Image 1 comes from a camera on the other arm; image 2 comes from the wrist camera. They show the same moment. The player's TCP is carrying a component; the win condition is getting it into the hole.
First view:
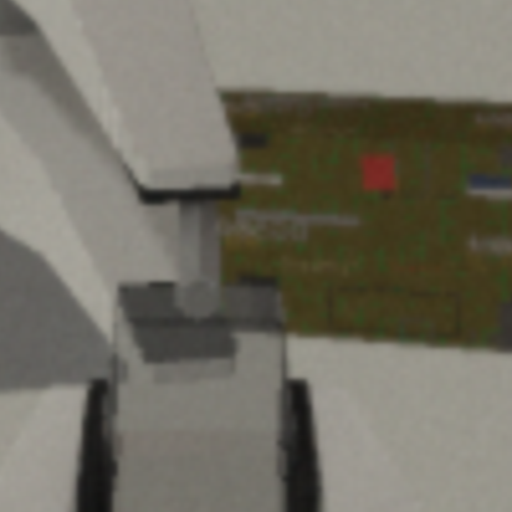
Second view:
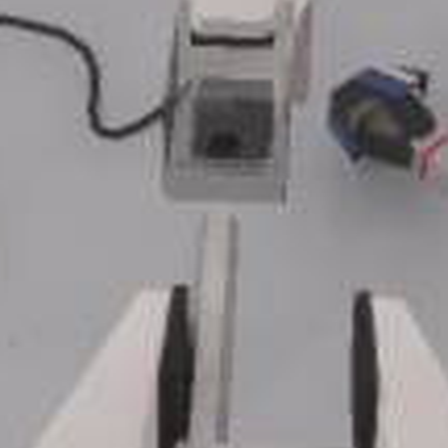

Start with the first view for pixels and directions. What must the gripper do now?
It's lined up and straight, so slide it straight in.
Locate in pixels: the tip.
x=199, y=298
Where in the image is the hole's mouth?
x=198, y=367
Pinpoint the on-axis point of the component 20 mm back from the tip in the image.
x=198, y=212
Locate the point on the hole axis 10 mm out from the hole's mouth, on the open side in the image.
x=198, y=313
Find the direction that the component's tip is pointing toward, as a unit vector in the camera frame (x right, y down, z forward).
[0.00, 0.35, -0.94]
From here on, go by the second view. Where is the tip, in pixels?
x=219, y=222
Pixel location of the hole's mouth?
x=225, y=151
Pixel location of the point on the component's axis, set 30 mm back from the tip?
x=203, y=437
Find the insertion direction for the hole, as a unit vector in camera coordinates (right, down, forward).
[0.02, -0.52, 0.85]
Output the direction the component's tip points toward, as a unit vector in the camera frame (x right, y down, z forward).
[0.02, -0.52, 0.85]
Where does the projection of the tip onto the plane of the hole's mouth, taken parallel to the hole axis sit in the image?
x=225, y=151
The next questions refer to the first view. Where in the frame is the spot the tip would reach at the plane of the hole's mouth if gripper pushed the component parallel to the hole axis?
x=199, y=367
